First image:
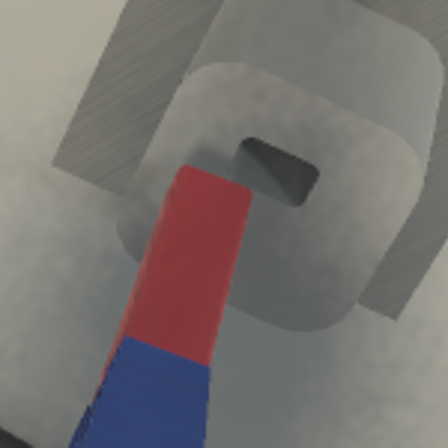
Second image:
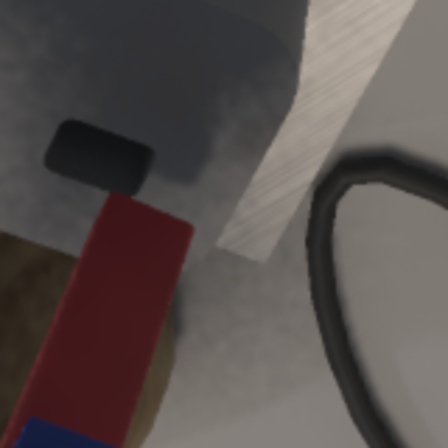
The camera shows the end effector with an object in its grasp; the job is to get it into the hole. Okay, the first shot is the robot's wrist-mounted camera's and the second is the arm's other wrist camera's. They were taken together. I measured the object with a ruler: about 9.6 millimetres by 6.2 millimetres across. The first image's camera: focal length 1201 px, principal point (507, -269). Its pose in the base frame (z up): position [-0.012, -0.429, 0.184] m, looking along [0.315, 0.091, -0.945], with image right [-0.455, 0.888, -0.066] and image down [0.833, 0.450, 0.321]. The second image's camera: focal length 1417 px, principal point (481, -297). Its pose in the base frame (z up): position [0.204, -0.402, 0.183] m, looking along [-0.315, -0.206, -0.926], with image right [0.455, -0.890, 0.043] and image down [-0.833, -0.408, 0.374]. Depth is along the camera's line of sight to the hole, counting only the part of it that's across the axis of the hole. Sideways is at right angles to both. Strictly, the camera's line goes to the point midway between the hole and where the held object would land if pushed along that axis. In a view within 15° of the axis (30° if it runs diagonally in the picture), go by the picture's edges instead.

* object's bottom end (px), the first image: (208, 195)
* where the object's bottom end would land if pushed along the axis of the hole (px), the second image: (156, 176)
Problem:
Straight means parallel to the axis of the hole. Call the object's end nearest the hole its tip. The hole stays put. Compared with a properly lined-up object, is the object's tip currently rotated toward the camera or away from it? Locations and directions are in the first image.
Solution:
The tip is rotated 2° away from the camera.
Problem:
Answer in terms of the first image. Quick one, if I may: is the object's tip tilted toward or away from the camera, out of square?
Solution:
Away
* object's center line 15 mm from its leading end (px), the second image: (99, 345)
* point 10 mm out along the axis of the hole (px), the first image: (252, 228)
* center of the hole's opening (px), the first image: (273, 172)
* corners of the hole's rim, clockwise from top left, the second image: (63, 114), (161, 150), (134, 201), (38, 167)
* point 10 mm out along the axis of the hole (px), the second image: (79, 225)
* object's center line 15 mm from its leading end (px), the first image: (180, 288)
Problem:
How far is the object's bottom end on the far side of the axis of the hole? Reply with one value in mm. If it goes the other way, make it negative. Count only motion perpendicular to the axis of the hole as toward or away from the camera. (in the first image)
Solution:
0
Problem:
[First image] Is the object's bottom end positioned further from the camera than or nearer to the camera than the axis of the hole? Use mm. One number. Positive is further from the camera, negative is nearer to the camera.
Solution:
0
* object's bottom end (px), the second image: (143, 228)
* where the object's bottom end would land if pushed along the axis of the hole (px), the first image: (227, 153)
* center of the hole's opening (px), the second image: (99, 158)
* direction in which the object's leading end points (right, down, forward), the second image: [0.05, -0.38, 0.92]
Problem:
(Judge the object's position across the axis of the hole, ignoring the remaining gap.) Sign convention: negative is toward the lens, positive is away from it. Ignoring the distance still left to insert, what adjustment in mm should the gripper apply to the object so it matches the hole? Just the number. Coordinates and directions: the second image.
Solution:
-1
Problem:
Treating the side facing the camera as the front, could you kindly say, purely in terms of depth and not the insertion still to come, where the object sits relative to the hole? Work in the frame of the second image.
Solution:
Behind it
